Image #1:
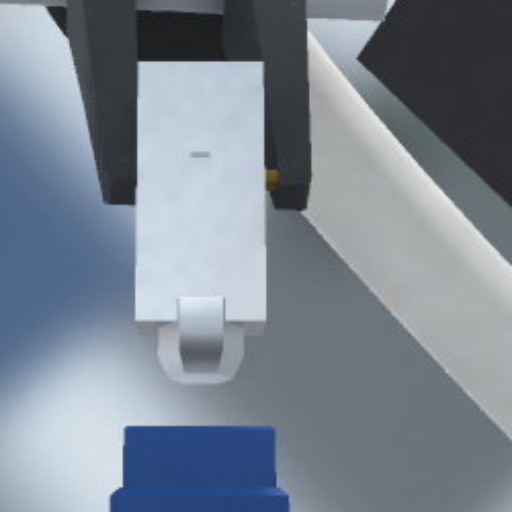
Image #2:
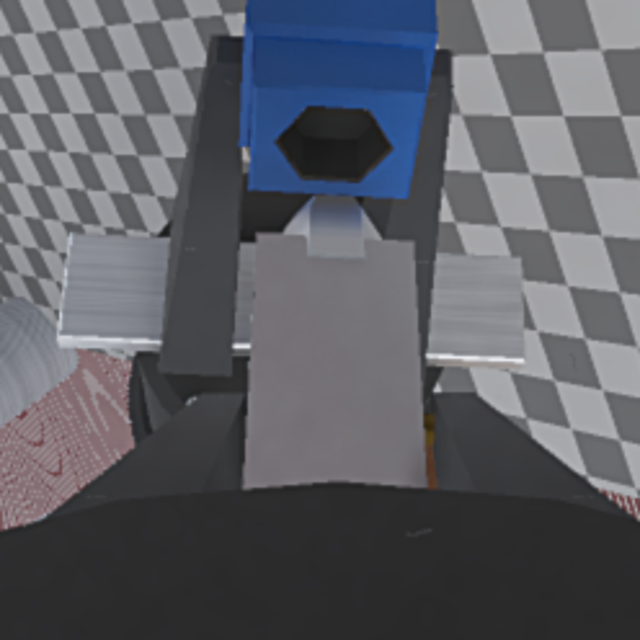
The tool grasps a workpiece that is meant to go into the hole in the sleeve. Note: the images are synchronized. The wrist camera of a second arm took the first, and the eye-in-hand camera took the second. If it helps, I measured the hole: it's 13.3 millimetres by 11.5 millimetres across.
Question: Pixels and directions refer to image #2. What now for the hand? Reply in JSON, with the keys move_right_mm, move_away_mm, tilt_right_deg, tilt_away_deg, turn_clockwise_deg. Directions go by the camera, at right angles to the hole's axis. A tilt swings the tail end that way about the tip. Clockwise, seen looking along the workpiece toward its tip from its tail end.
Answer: {"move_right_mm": 0.2, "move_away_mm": -4.7, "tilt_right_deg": 0, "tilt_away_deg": 0, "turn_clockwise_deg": 0}
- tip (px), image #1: (200, 379)
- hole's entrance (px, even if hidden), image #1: (199, 435)
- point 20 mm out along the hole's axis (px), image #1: (199, 293)
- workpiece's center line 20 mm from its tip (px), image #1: (200, 235)
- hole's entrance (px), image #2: (334, 145)
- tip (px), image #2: (332, 216)
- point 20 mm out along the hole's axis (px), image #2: (334, 279)
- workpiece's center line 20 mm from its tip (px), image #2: (332, 359)
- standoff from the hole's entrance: 7 mm
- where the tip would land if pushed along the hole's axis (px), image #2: (332, 173)
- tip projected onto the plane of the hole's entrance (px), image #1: (200, 430)
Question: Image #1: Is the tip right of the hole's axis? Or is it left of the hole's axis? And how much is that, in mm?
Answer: 0 mm
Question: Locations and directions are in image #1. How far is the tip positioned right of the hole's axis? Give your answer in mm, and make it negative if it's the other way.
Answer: 0
